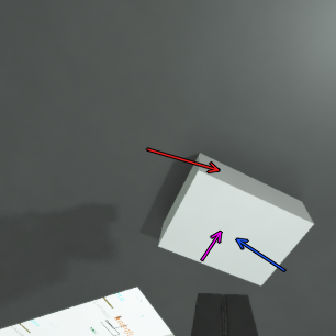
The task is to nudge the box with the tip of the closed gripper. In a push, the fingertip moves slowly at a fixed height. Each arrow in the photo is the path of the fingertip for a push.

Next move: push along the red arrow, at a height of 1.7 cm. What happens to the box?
It slides, and turns clockwise by about 20° (seen from above).
